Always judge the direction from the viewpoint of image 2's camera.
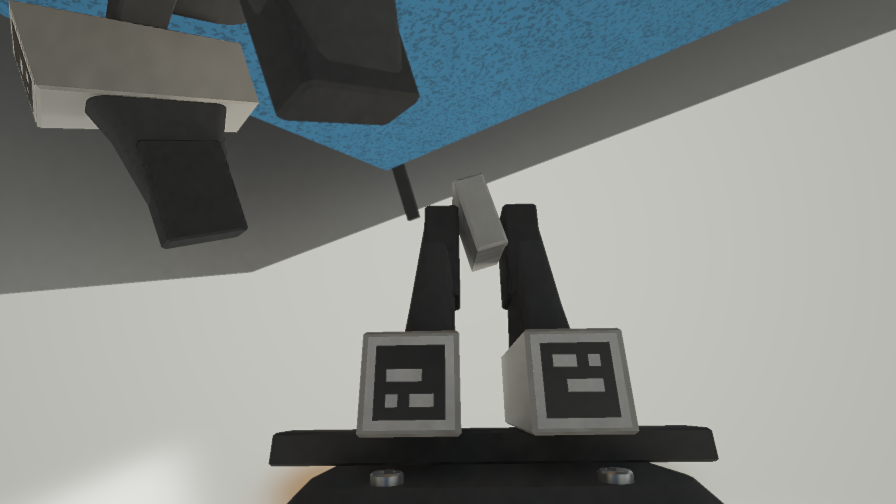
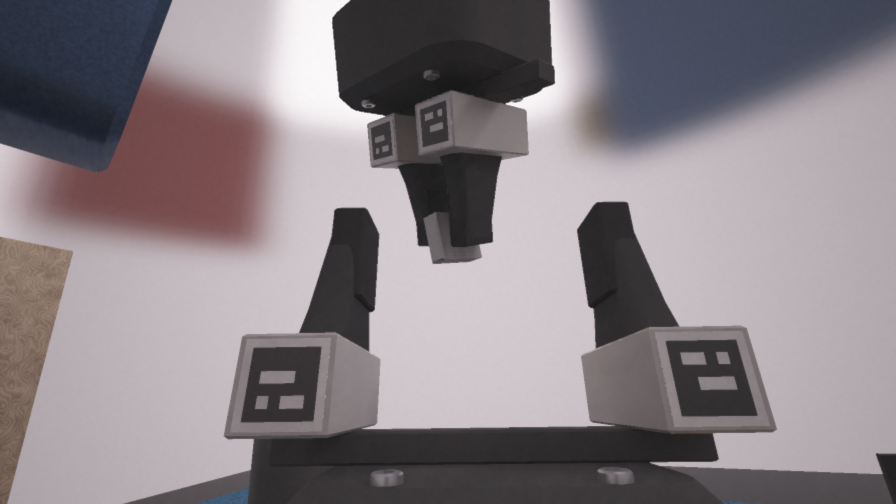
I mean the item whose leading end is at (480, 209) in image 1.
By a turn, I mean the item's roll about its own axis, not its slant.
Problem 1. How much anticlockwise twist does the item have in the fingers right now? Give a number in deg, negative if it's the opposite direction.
17

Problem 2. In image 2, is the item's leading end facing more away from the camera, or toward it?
toward
